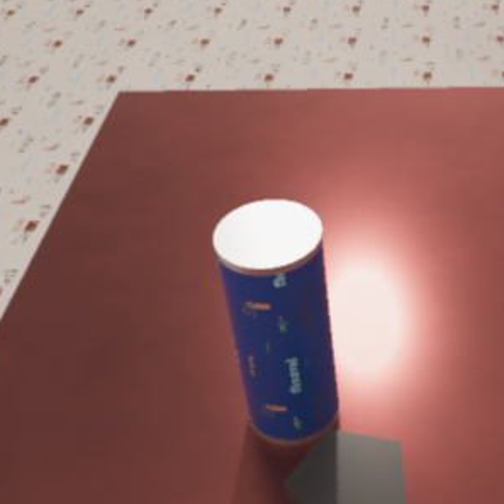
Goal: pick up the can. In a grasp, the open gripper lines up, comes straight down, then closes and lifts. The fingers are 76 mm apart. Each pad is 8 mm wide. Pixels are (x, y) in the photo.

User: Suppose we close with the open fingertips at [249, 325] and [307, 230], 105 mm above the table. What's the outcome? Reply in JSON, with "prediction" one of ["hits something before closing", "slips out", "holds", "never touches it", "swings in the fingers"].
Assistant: {"prediction": "holds"}
